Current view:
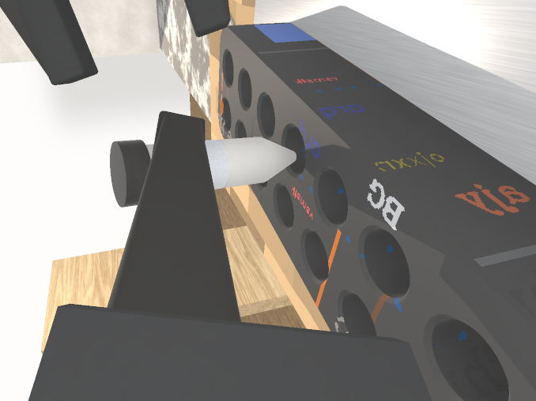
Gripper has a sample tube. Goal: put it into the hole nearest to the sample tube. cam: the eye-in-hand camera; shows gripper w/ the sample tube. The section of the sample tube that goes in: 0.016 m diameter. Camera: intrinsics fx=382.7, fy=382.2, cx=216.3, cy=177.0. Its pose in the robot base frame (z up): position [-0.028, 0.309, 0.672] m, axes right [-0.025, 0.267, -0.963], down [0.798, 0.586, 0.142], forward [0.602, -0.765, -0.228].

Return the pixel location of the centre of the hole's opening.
(292, 150)

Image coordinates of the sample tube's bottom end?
(292, 156)

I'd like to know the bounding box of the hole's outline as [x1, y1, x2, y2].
[282, 126, 304, 174]

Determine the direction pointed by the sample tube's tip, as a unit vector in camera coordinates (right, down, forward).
[0.88, -0.11, 0.46]

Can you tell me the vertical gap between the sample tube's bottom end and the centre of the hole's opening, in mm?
1.2

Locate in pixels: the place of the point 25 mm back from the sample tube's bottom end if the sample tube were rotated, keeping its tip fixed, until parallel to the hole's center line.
(227, 165)

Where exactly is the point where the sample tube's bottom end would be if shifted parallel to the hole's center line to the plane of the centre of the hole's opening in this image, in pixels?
(295, 156)

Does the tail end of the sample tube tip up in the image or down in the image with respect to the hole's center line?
up

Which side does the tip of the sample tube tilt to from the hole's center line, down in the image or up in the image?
down

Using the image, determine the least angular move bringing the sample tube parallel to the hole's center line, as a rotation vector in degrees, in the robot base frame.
[10, 10, 0]

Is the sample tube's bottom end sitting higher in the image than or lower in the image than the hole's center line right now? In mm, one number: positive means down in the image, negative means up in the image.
2.0

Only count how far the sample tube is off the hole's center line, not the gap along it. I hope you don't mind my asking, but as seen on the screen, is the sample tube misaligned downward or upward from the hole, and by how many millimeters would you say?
Downward, 2.0 mm

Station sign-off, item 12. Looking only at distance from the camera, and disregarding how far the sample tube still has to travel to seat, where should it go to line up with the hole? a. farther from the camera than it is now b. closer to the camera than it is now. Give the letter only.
a

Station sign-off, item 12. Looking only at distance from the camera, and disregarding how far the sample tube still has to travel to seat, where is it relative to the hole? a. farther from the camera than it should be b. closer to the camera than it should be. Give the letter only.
b

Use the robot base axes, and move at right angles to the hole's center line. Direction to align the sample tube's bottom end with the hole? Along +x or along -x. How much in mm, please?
0.4 mm -x

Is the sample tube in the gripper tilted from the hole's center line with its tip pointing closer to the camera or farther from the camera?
farther

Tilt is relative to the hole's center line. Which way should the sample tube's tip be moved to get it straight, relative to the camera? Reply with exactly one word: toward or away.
toward

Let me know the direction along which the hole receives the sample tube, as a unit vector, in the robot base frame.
[0.00, 0.00, -1.00]

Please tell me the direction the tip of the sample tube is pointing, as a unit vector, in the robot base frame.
[0.17, -0.18, -0.97]
